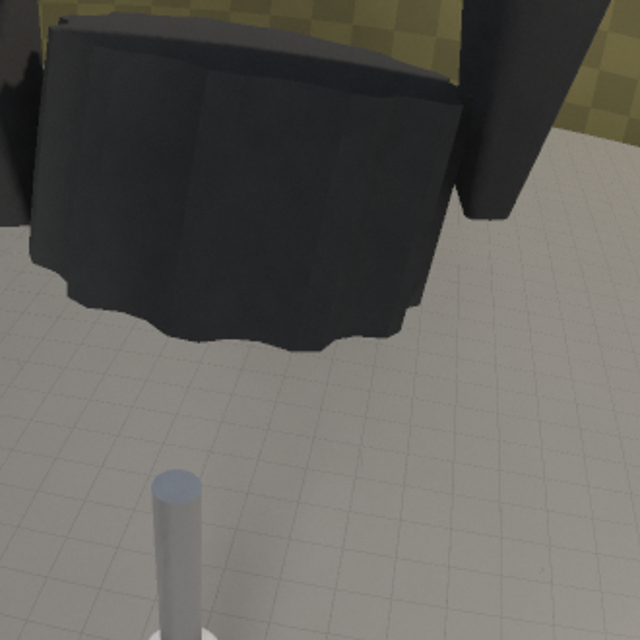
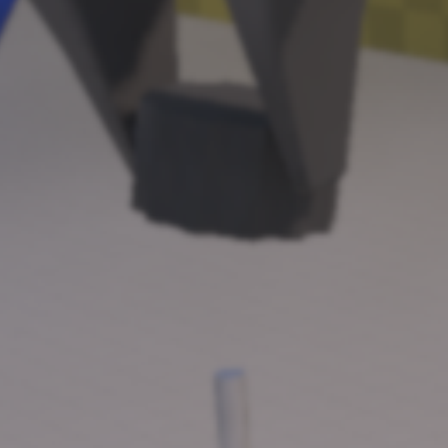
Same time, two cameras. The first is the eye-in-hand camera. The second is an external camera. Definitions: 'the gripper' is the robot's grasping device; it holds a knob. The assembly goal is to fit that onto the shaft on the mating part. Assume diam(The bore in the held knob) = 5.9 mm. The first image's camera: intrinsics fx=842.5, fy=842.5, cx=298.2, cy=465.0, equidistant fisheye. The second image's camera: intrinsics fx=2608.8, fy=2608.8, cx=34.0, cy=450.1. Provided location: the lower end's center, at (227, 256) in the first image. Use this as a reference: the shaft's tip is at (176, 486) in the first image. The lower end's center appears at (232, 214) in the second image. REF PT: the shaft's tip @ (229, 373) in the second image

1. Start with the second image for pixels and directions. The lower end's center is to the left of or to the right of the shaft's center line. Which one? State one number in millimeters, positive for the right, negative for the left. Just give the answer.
2
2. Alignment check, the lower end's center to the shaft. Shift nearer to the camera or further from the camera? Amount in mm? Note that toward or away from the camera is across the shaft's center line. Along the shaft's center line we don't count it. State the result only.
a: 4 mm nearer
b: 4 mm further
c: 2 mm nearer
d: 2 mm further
b
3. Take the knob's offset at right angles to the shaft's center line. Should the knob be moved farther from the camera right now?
Yes
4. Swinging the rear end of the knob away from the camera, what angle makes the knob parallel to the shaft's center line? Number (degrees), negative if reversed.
0.0
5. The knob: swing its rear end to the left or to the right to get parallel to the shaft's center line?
Left
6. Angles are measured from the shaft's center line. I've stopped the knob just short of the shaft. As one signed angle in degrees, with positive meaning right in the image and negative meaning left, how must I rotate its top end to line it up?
-9.4°
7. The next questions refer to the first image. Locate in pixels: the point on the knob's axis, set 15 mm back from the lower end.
(257, 92)
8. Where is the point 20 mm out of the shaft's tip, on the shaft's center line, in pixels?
(174, 335)
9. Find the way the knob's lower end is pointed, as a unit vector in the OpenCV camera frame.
[-0.20, 0.80, 0.56]
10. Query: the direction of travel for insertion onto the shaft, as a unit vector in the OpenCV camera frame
[-0.08, 0.74, 0.67]
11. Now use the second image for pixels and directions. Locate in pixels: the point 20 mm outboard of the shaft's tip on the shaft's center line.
(221, 262)
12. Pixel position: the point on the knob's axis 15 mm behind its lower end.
(241, 127)
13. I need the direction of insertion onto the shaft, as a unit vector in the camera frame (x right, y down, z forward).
[0.09, 0.94, 0.33]
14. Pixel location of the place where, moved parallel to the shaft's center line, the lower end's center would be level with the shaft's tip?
(243, 380)
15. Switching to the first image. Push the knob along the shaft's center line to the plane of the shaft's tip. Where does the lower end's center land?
(218, 496)
